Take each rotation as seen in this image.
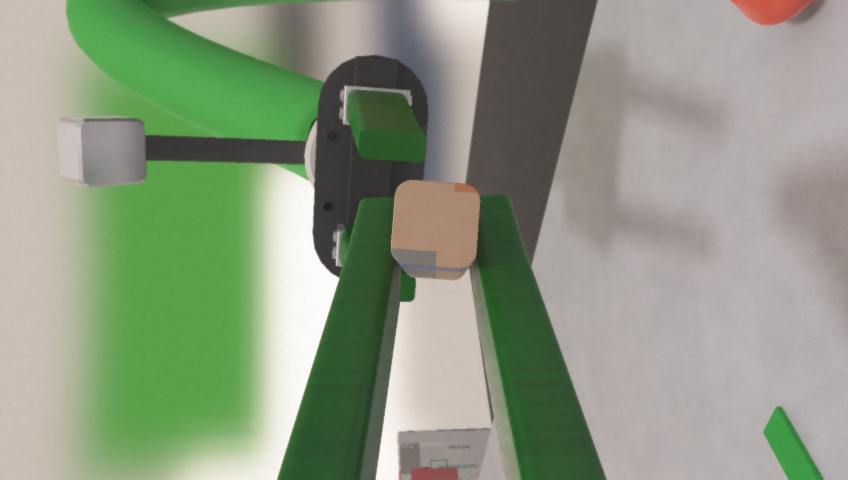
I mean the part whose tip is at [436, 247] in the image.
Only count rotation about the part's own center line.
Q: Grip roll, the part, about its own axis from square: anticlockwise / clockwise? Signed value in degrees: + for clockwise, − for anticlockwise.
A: 5

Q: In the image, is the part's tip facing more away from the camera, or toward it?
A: Away

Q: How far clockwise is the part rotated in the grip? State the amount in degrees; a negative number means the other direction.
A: 5
